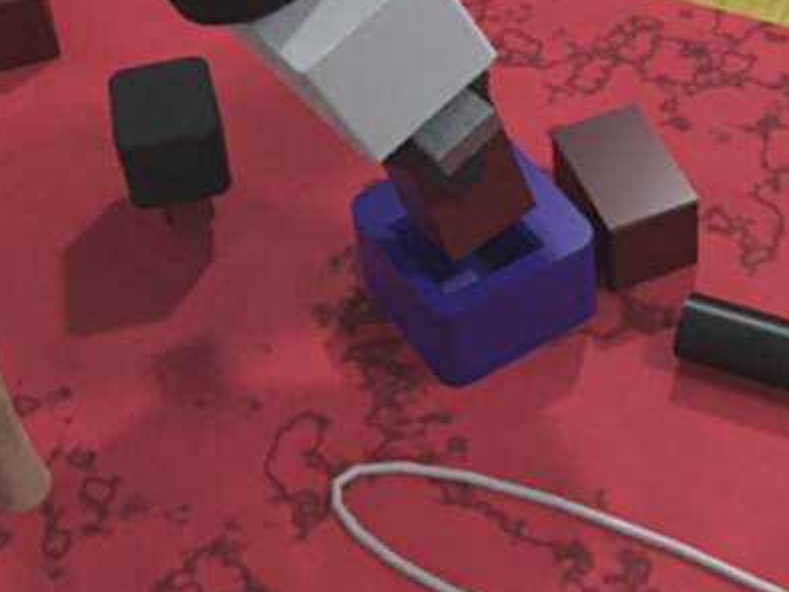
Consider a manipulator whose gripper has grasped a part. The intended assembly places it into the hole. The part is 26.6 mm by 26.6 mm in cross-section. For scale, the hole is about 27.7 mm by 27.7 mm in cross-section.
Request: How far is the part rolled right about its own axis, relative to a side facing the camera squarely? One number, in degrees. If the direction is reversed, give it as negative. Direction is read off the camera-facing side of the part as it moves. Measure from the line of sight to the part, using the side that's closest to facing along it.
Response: 14.4
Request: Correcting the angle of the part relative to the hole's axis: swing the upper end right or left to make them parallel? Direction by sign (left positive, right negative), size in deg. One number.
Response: -14.1
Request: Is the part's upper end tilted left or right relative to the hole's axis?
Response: Left
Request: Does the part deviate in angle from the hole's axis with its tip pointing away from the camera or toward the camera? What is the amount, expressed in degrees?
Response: Toward, 9.3 degrees
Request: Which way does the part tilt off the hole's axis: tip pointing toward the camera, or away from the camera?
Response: Toward
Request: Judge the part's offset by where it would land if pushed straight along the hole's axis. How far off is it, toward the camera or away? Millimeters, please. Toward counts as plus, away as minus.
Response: -1.3 mm
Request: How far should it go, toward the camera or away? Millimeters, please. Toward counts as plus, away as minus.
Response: +1.3 mm
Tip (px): (473, 215)
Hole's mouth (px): (464, 236)
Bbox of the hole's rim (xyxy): [394, 183, 536, 291]
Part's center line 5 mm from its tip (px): (466, 201)
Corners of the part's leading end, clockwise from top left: (414, 220), (489, 171), (534, 209), (456, 261)
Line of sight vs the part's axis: 53.2 degrees
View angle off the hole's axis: 42.0 degrees
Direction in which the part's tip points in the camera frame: [0.30, 0.75, 0.59]
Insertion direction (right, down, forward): [0.04, 0.70, 0.72]
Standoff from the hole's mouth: 6.4 mm
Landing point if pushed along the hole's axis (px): (475, 231)
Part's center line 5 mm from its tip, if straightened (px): (471, 202)
